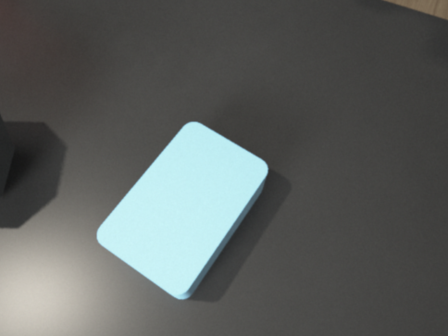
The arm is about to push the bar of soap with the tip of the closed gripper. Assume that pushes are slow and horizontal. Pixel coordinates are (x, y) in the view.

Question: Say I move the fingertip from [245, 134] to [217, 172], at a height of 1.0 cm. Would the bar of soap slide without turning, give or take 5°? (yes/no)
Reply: yes
